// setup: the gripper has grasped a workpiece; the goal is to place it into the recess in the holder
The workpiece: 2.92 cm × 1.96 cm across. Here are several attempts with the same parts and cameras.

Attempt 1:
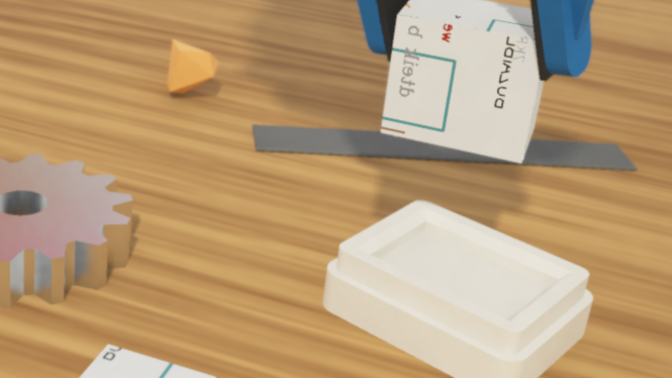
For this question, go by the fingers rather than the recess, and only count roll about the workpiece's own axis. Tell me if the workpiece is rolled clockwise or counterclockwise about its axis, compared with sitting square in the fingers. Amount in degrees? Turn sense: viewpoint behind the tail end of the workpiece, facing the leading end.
Counterclockwise, 21.7 deg

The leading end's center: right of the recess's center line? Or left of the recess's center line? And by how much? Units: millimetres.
Left, 6 mm

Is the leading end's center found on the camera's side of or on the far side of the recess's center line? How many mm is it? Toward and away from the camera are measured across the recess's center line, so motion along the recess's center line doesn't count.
Far side, 4 mm

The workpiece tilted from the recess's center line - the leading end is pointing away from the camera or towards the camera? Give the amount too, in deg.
Away, 0.9 deg

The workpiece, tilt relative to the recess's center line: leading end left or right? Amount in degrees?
Right, 0.5 deg

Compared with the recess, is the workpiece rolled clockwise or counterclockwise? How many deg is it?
Counterclockwise, 19.9 deg
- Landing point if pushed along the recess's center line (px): (437, 244)

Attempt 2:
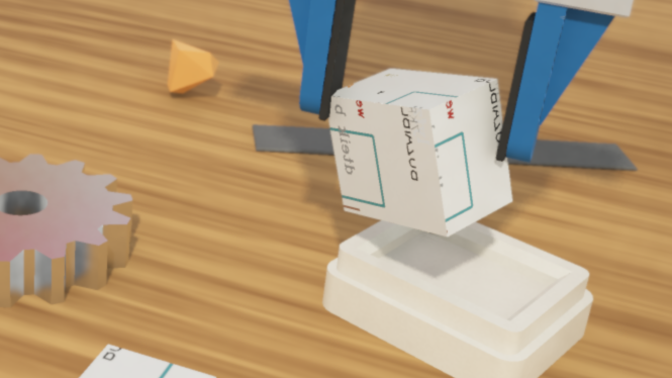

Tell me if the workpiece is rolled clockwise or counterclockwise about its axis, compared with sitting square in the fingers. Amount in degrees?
Clockwise, 30.5 deg

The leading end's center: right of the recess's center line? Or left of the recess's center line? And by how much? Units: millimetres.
Left, 10 mm

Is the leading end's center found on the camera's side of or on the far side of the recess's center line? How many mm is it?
Camera's side, 8 mm

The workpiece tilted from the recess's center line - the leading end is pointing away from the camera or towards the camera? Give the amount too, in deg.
Towards, 3.6 deg

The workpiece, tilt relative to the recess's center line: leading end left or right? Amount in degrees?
Right, 16.9 deg

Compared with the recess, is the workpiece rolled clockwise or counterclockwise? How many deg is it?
Clockwise, 10.7 deg
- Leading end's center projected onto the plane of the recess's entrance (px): (414, 269)

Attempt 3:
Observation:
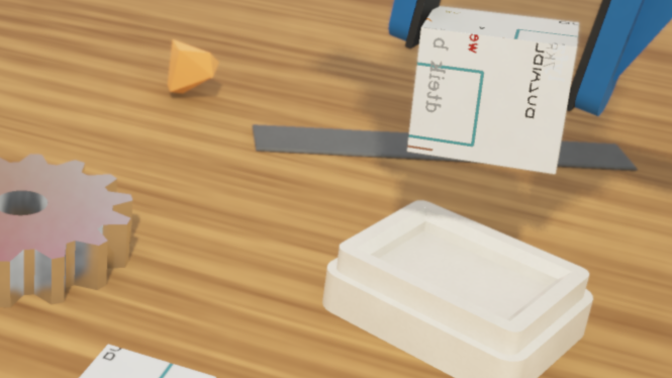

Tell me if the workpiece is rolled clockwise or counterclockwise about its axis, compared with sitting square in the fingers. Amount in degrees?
Counterclockwise, 14.3 deg

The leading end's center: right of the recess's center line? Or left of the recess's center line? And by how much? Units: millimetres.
0 mm

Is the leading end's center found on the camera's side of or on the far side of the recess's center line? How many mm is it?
Camera's side, 1 mm

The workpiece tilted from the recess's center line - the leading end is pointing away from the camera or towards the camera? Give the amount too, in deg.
Towards, 3.2 deg

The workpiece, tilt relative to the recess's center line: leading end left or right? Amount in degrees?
Right, 2.8 deg

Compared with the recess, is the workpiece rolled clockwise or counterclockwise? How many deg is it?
Counterclockwise, 23.4 deg
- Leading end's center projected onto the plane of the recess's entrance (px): (461, 260)

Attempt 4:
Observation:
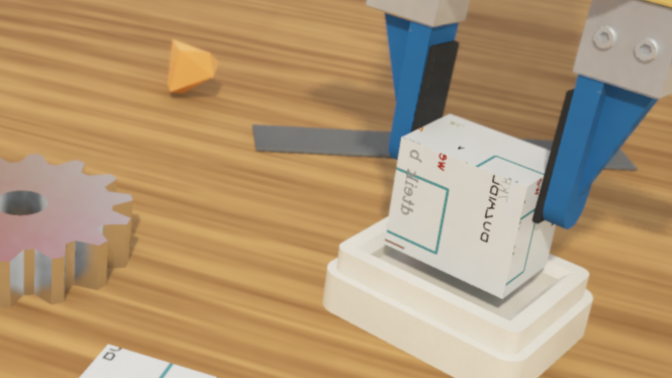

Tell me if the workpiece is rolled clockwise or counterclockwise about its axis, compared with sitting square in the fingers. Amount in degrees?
0.0 deg

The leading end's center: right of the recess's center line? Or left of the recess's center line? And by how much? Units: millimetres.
0 mm

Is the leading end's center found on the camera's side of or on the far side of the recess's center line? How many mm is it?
0 mm

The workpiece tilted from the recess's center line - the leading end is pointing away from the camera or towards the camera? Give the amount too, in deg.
0.0 deg

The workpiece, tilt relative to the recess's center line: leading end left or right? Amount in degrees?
0.0 deg

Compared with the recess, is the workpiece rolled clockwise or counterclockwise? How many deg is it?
0.0 deg
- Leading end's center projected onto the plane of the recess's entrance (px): (463, 259)

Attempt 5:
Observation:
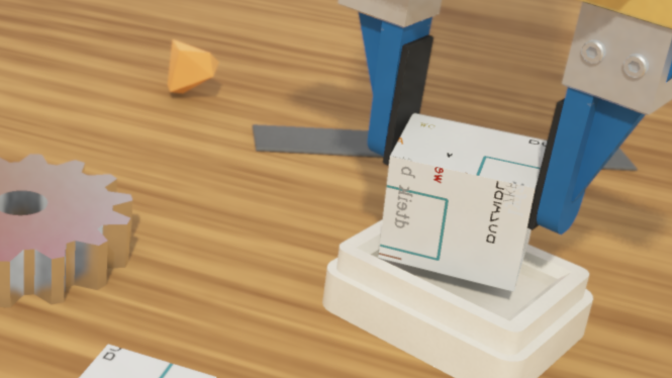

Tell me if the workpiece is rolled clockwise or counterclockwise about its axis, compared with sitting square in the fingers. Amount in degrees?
Counterclockwise, 19.7 deg

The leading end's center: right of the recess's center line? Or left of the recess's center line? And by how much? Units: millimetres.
Left, 2 mm

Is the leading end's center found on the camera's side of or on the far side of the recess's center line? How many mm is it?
Far side, 1 mm

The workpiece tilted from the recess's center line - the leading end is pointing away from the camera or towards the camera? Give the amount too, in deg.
Away, 6.8 deg

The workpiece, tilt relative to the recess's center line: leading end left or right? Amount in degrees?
Right, 1.4 deg

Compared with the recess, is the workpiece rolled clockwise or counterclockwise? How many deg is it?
Counterclockwise, 19.7 deg
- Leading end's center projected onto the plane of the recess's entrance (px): (453, 255)
